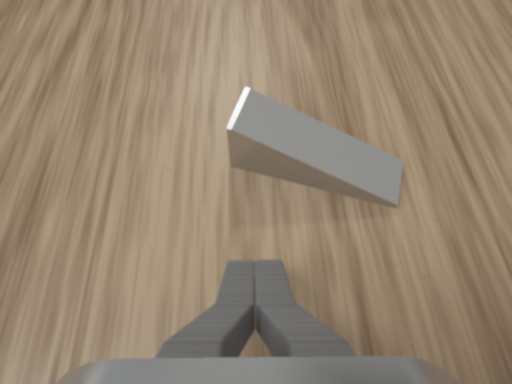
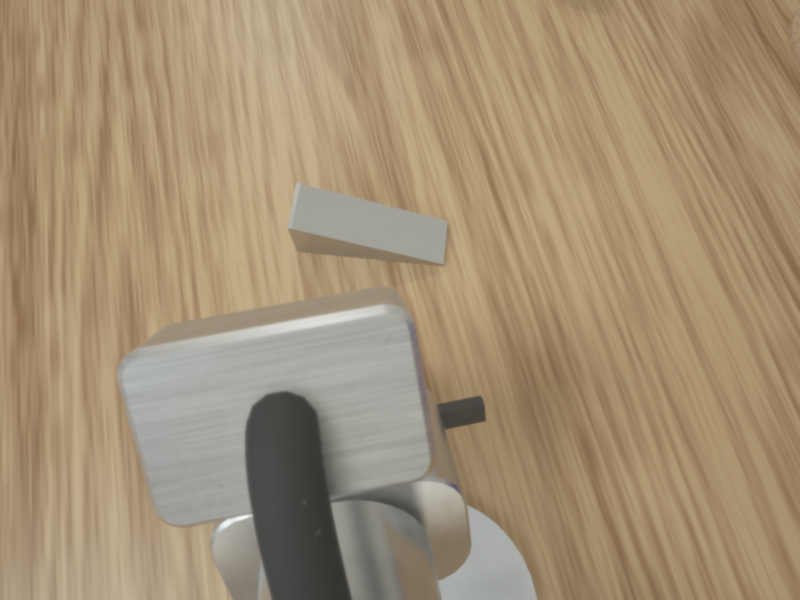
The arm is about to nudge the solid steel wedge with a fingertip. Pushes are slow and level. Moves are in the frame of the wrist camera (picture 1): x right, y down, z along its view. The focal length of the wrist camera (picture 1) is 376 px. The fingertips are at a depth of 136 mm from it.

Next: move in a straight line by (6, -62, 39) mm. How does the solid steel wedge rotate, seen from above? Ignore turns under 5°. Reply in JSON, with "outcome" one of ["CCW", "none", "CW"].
{"outcome": "CW"}

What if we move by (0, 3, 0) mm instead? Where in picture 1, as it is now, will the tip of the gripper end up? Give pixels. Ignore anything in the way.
(254, 281)

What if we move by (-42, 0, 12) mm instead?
(148, 266)

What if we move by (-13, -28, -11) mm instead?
(216, 195)
